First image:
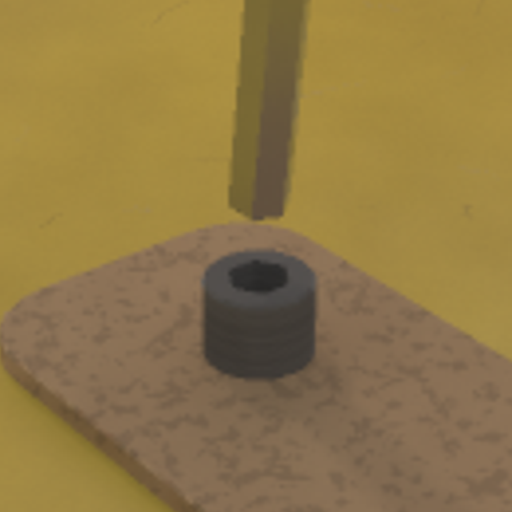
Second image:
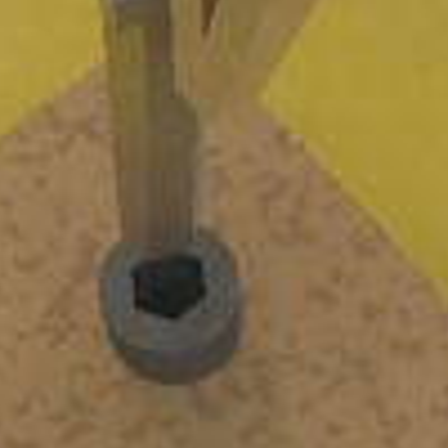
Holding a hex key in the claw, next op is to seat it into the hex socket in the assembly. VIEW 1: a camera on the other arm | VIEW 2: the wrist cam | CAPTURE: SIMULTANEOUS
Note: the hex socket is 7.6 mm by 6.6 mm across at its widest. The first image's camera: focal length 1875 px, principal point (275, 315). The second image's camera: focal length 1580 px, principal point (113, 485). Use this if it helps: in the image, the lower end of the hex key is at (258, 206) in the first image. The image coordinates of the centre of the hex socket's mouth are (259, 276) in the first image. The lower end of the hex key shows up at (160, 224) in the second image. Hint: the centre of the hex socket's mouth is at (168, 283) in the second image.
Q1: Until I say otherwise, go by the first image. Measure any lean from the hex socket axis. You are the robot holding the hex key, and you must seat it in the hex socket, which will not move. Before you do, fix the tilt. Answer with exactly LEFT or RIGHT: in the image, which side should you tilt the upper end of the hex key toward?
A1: LEFT

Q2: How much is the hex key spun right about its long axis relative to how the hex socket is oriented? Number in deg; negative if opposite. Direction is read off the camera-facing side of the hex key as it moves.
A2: -22

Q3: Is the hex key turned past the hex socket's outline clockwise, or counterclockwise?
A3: clockwise

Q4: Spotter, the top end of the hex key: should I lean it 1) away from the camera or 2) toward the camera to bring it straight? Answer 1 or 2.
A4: 1

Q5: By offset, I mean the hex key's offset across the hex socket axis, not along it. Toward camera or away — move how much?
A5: 2 mm toward the camera.

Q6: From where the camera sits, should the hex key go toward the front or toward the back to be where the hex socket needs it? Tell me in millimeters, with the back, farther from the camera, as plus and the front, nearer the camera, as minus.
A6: -2 mm
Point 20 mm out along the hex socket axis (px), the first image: (259, 115)
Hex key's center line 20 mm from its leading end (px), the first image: (273, 46)
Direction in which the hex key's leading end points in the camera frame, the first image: [-0.08, 0.80, 0.60]
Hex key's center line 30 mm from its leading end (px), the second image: (158, 67)
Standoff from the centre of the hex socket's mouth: 8 mm
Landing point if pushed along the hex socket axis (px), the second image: (167, 260)
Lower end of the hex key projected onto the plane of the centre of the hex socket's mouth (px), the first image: (258, 266)
